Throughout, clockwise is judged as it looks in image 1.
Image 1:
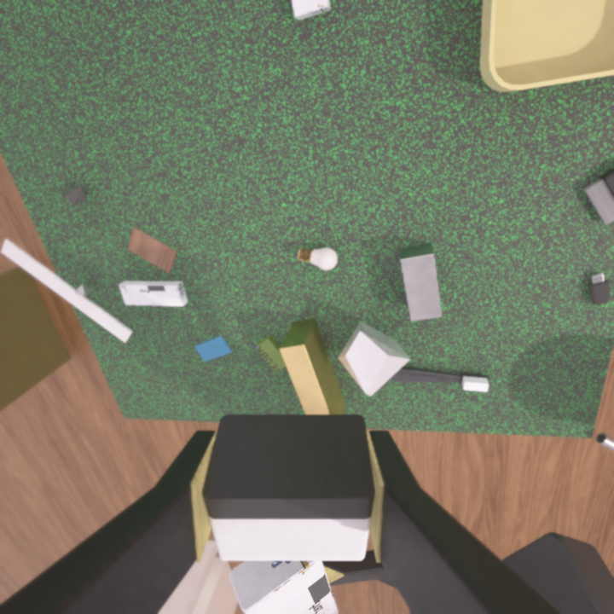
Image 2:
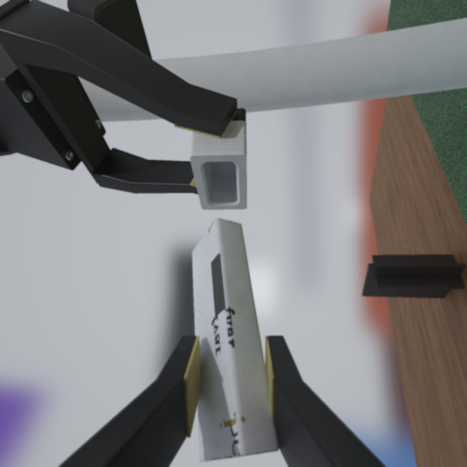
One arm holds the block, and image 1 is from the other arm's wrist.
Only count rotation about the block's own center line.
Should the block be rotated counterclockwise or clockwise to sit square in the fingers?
clockwise
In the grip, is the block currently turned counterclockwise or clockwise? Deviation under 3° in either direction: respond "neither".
counterclockwise
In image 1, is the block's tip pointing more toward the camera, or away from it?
toward
